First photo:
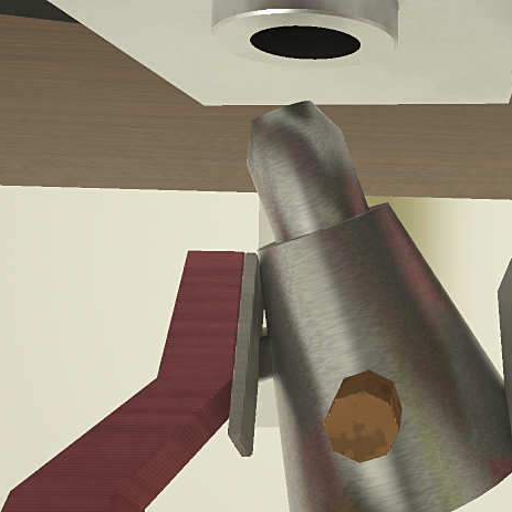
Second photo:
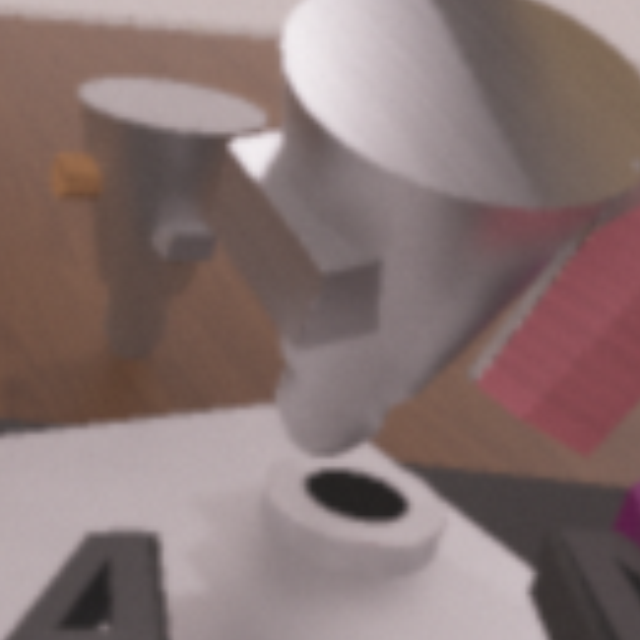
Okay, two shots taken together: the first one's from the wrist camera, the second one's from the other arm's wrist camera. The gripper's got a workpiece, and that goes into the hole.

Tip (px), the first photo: x=280, y=111
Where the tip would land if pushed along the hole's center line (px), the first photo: x=281, y=56

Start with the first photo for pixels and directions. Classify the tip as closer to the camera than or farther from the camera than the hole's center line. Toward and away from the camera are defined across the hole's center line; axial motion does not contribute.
Farther
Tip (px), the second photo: x=317, y=432
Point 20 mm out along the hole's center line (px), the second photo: x=390, y=374
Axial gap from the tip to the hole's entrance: 0.87 cm
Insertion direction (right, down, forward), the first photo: [0.02, -1.00, 0.01]
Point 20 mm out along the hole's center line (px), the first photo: x=303, y=179
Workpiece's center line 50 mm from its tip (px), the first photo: x=388, y=403
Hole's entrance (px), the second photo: x=356, y=494

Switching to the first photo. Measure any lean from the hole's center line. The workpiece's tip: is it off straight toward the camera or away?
Toward, by 5°.

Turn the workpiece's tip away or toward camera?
away

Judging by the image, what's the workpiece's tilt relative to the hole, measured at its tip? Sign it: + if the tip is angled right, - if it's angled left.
-21°

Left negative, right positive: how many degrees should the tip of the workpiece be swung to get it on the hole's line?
21°
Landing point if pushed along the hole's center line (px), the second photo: x=304, y=483
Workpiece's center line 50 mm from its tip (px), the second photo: x=438, y=159
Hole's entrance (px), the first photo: x=305, y=43
